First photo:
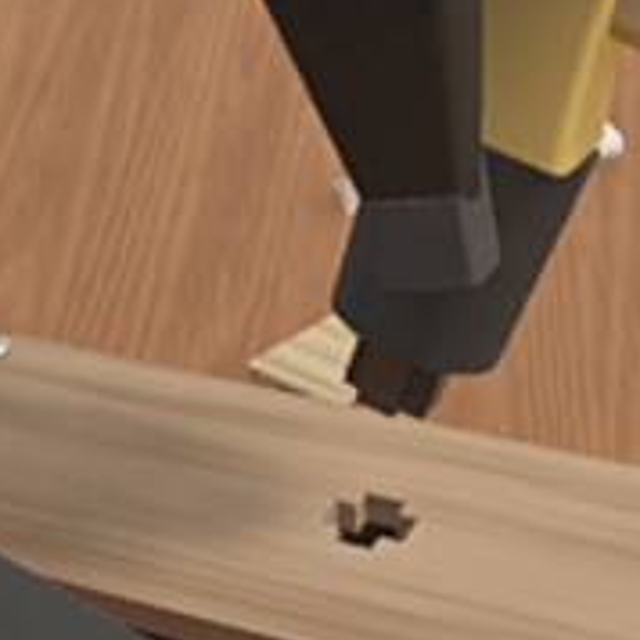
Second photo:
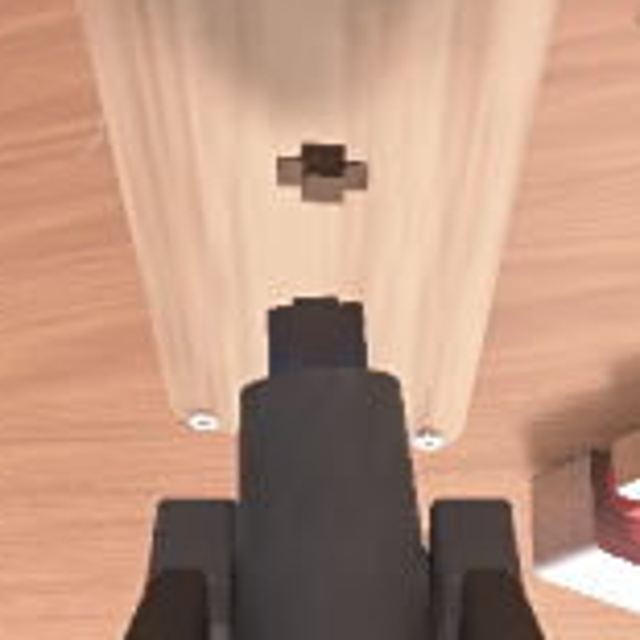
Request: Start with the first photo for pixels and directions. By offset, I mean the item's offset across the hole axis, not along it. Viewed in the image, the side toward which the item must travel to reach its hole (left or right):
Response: Left

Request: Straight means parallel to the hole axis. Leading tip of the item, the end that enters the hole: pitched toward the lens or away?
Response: Toward the lens

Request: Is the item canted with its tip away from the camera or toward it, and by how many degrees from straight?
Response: Tip toward the camera, 2°

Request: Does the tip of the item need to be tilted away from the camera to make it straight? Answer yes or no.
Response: yes

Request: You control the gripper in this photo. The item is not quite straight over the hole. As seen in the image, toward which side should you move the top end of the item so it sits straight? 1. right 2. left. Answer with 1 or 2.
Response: 2

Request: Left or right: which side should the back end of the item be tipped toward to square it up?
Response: Left

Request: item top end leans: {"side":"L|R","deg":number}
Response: {"side":"R","deg":18}
